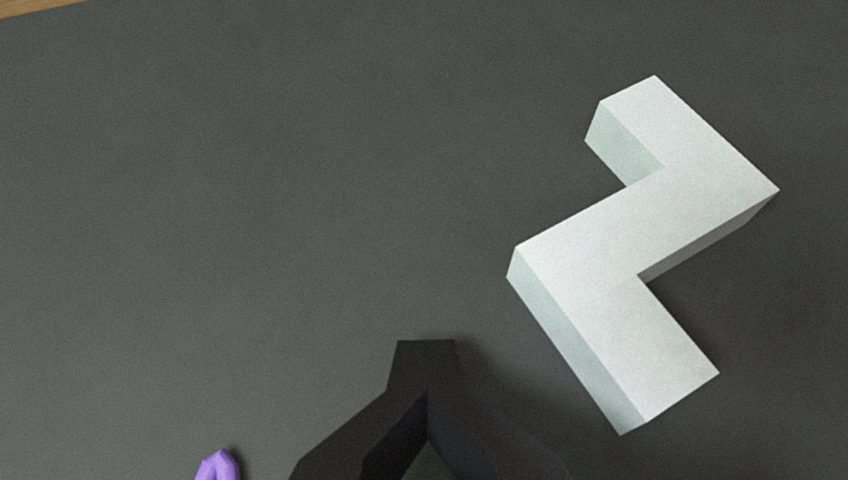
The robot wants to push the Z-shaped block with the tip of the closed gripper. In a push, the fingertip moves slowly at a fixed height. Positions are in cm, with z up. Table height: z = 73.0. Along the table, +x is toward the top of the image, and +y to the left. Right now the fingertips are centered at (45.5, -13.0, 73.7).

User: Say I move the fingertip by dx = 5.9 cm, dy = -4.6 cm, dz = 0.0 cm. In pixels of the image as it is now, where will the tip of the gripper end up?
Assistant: (553, 200)

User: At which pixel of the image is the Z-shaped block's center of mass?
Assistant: (639, 234)

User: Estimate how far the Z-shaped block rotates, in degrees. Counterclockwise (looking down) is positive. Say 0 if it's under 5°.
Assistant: -21
